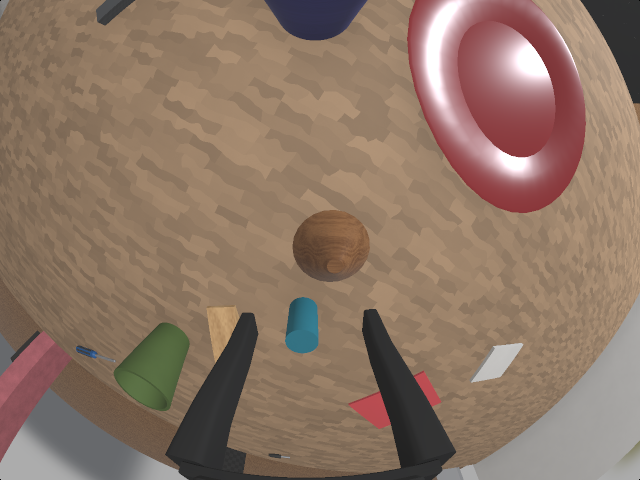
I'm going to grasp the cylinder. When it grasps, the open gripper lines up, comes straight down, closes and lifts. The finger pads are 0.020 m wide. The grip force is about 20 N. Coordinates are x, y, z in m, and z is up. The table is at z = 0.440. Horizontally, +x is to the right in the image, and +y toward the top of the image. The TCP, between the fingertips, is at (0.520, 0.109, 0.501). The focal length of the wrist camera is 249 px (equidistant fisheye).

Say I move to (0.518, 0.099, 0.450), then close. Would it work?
No.

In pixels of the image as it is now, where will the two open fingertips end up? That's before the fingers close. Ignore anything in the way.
(267, 295) and (349, 292)

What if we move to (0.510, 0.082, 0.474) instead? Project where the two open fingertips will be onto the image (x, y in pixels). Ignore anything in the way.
(255, 329) and (341, 327)

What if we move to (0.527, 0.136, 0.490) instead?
(264, 282) and (374, 278)

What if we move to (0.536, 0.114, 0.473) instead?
(284, 295) and (378, 291)

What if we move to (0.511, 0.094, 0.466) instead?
(255, 311) and (342, 309)

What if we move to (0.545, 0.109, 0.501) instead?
(293, 325) and (398, 319)

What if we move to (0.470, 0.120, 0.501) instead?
(185, 307) and (285, 310)

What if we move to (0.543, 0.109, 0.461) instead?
(295, 292) and (382, 288)

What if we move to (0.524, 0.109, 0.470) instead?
(269, 299) and (361, 296)
